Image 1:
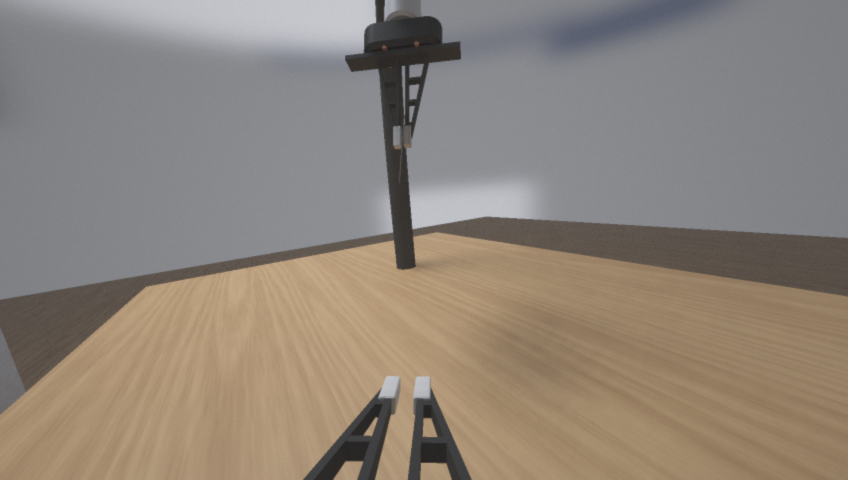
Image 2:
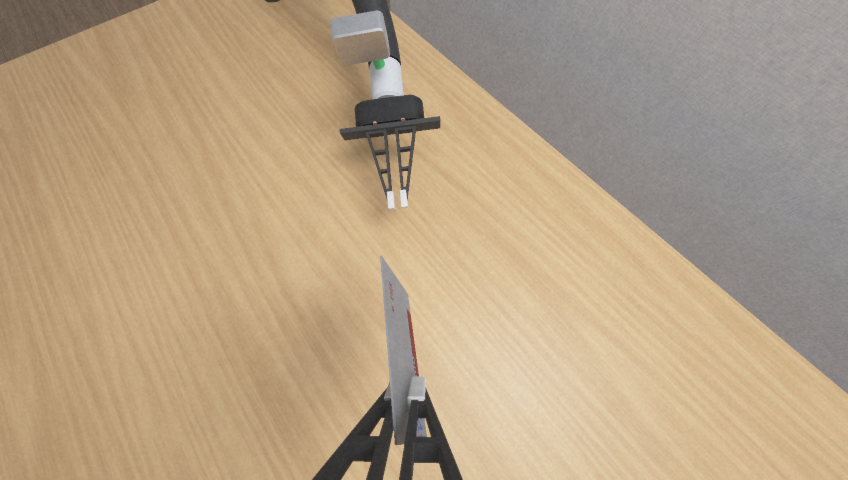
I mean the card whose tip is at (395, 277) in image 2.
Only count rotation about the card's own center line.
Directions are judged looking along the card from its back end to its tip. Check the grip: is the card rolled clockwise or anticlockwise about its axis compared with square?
Anticlockwise
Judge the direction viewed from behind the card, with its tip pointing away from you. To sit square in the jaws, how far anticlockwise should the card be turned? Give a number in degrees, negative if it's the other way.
-11
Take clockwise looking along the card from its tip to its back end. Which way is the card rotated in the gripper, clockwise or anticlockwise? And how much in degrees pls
Clockwise, 11°
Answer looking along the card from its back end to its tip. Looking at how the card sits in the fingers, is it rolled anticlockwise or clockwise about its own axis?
Anticlockwise
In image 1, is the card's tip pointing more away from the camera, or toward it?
Toward
